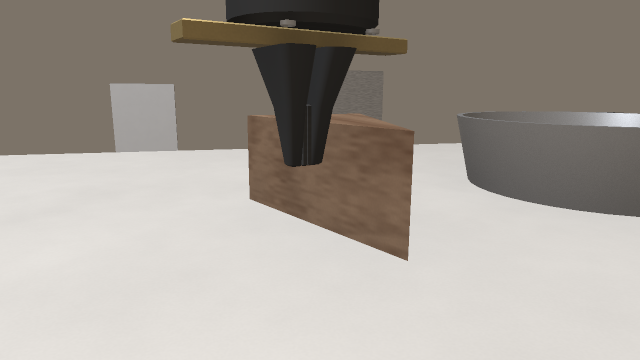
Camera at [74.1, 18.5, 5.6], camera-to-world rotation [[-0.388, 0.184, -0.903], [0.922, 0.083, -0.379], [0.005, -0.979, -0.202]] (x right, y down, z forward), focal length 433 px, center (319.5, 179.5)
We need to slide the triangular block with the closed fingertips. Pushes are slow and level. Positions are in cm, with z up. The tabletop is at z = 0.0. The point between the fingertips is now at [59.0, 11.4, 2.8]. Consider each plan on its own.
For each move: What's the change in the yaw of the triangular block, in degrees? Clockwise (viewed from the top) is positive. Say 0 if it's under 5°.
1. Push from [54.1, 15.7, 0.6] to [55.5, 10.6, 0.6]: 0
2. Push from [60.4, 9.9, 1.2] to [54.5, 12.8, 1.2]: -35
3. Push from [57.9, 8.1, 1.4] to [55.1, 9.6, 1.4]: 26
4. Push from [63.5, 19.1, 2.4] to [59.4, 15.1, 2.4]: 0
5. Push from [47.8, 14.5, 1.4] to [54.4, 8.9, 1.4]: -51
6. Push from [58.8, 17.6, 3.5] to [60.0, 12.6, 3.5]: 31
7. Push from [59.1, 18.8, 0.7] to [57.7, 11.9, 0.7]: 45
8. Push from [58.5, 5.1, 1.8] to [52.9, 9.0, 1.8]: 43
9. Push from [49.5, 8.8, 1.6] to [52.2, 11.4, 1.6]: 15
